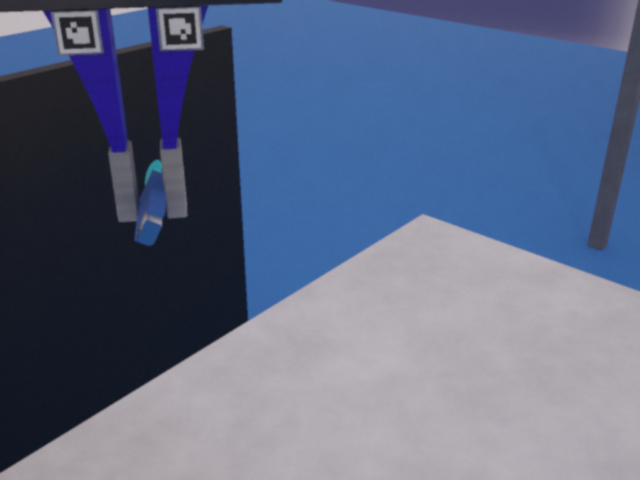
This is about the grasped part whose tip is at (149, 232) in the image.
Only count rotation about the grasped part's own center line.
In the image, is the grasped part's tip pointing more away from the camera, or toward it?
Toward

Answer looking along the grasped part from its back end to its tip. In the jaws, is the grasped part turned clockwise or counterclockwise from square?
Counterclockwise
